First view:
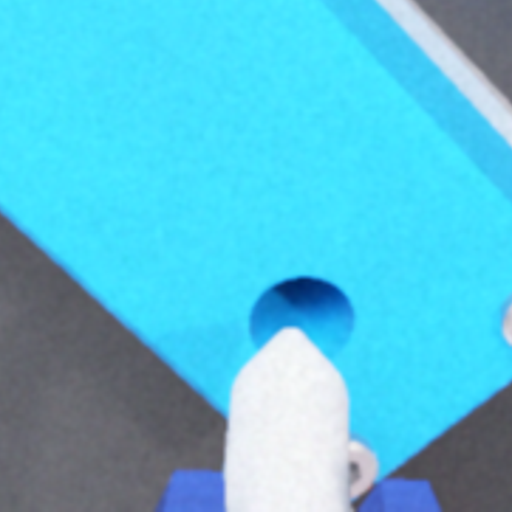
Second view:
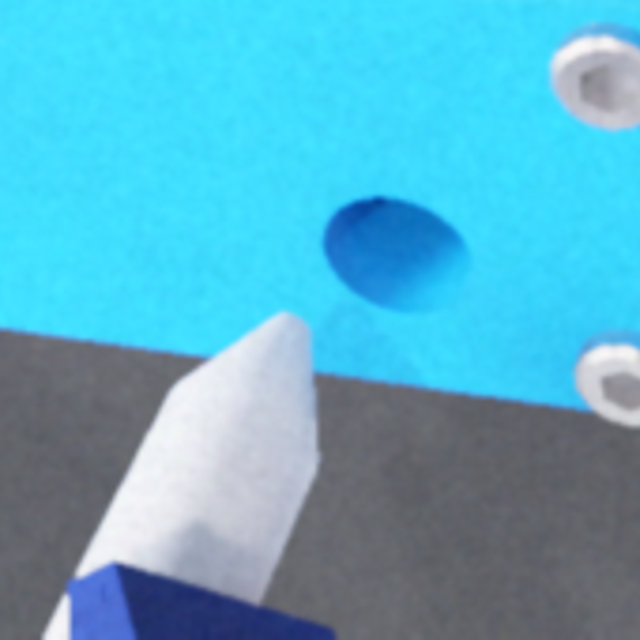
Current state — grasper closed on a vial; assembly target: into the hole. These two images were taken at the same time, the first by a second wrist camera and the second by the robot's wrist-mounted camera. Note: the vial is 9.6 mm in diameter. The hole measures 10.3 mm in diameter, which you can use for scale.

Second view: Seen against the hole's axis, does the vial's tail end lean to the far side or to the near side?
far side

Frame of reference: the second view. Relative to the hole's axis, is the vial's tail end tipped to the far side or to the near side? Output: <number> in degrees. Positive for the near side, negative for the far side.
-4

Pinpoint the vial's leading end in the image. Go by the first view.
(290, 340)

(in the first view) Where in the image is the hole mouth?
(301, 322)

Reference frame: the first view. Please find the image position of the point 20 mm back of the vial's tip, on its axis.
(286, 495)

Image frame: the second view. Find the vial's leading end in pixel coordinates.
(292, 327)

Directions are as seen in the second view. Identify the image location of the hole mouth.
(397, 256)

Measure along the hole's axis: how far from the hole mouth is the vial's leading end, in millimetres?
8.9 mm

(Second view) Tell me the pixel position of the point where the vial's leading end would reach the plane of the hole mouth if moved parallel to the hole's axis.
(326, 230)

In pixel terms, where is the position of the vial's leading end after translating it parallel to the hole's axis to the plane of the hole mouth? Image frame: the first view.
(283, 281)

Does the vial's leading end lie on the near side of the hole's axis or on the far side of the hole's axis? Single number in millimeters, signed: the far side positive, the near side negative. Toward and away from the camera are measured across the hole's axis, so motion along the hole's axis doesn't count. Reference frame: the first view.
-4.8

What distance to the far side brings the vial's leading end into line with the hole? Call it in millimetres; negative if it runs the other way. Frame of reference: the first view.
4.8
